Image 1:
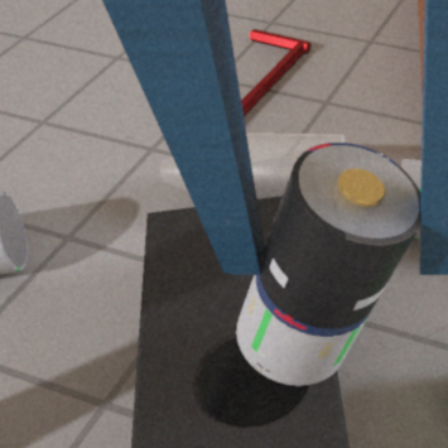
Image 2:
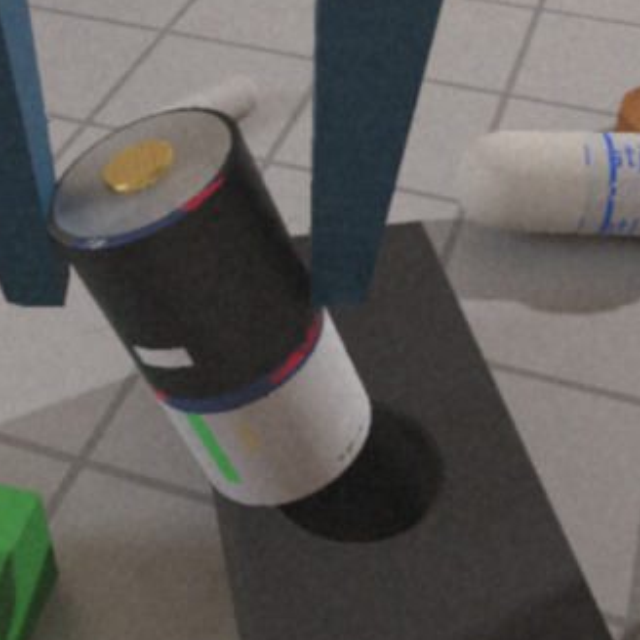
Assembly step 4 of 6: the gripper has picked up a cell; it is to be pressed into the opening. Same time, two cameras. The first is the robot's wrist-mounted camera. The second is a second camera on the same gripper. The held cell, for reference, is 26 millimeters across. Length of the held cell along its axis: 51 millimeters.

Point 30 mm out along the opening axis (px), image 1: (233, 295)
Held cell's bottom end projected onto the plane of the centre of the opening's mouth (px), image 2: (286, 481)
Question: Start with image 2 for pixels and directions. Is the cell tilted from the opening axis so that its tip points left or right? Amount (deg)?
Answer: 21° right
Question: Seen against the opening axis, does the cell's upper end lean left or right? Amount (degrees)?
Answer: 21° left
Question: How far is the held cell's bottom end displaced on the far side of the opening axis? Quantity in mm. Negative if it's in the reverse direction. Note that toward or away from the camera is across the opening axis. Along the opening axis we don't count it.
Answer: -4
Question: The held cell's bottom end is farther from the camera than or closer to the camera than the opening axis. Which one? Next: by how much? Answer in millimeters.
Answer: 4 mm closer
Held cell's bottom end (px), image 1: (292, 336)
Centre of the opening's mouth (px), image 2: (352, 466)
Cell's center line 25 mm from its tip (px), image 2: (220, 315)
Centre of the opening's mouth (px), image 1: (253, 375)
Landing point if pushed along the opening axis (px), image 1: (297, 364)
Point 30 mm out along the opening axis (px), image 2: (361, 327)
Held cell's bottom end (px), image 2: (286, 433)
